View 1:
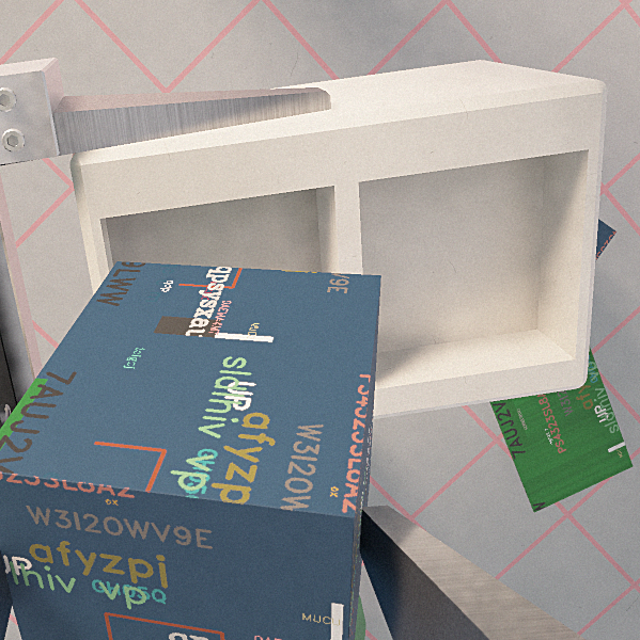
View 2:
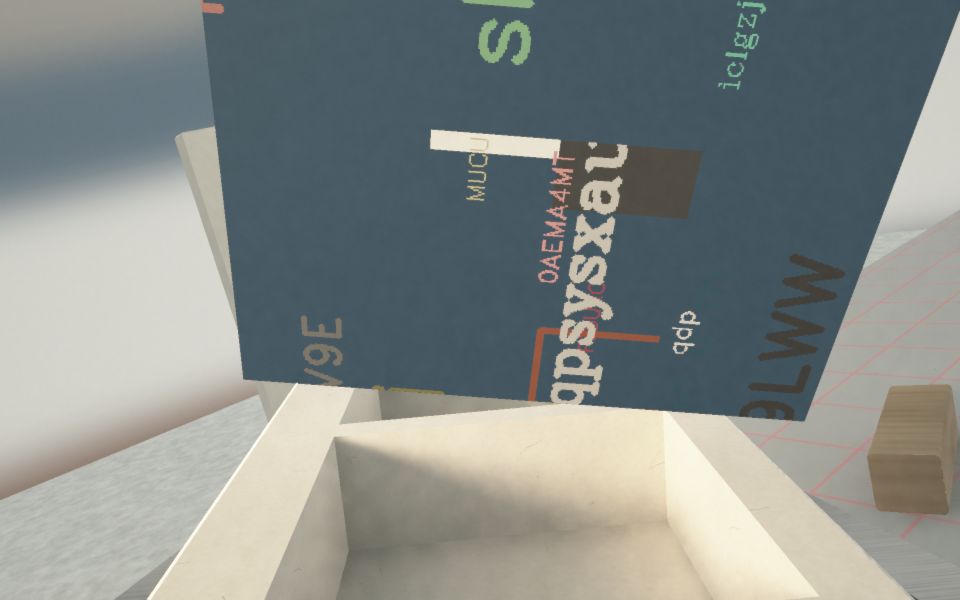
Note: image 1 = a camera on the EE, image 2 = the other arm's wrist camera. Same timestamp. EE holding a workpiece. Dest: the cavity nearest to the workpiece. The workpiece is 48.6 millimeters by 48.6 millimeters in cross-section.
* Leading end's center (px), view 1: x=248, y=376
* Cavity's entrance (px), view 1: x=230, y=311
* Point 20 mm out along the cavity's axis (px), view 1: x=242, y=346
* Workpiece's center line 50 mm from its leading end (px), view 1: x=184, y=574
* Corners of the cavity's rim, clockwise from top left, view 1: x=99, y=218, x=334, y=185, x=346, y=393, x=135, y=425
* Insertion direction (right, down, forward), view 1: [-0.08, -0.37, 0.92]
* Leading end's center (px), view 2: x=520, y=268
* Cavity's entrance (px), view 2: x=511, y=494
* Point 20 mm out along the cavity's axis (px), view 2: x=497, y=335
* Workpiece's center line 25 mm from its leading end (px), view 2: x=545, y=42
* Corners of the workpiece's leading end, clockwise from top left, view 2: x=346, y=173, x=687, y=200, x=804, y=422, x=243, y=380
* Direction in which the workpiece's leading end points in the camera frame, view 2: [-0.07, 0.86, 0.51]
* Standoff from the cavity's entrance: 27.7 mm
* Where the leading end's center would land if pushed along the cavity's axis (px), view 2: x=537, y=492
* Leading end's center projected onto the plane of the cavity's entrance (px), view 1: x=231, y=324
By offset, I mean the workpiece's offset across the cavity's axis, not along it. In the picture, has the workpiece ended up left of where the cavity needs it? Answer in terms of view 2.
No
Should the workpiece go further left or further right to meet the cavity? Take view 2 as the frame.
left
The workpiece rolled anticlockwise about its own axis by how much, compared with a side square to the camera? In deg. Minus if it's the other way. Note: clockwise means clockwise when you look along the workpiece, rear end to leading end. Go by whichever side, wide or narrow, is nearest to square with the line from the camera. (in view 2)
4
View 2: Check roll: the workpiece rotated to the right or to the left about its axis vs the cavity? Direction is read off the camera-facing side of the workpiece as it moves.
Left
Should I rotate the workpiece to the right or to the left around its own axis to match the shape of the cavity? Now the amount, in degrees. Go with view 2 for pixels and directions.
Right, 4°
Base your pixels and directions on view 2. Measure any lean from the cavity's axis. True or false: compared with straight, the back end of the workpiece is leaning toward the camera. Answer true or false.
true
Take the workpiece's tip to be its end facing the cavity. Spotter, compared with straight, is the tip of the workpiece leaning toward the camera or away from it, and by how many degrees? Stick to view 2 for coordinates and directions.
Away from the camera, 20°
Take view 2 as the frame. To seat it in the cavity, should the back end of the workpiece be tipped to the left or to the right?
left
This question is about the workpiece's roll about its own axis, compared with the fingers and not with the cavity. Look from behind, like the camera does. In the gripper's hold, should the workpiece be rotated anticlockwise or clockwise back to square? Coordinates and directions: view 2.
It should be rotated clockwise by 2 degrees.
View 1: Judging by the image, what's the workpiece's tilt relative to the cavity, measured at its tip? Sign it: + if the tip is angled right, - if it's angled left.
21°
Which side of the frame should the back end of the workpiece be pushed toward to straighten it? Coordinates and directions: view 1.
Right
